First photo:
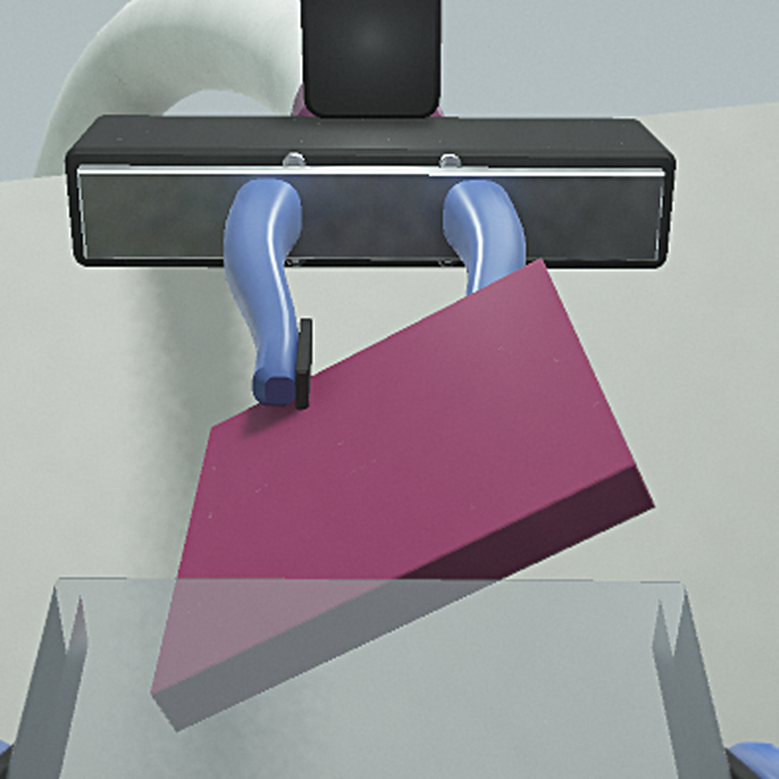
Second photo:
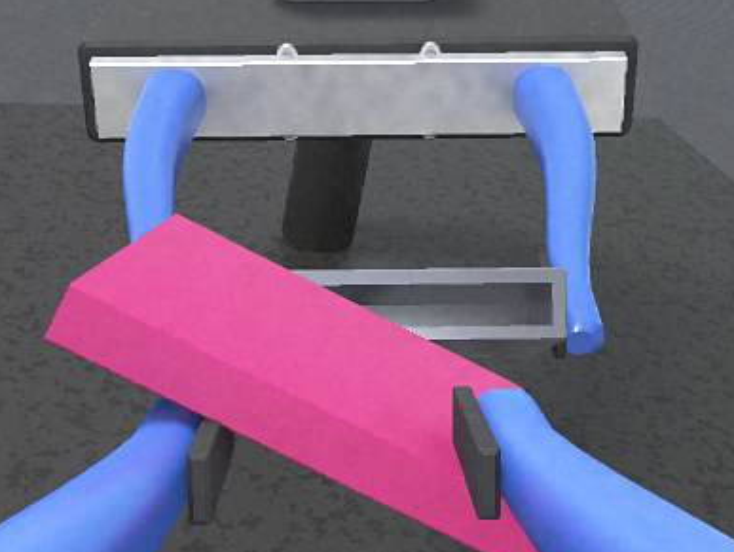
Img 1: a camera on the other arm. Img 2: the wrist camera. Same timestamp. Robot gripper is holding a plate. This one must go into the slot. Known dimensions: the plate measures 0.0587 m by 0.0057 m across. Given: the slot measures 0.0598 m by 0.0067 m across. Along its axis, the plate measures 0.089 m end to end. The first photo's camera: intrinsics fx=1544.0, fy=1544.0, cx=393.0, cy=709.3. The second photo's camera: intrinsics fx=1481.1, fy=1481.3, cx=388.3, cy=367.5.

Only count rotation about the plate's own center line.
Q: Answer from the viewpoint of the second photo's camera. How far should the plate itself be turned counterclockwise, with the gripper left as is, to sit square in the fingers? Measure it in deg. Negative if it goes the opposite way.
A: +28

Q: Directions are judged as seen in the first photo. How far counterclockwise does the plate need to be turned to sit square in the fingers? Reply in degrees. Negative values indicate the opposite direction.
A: -28

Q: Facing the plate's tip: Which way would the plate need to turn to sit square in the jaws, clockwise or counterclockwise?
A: Clockwise

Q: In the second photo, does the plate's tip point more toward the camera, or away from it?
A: Away
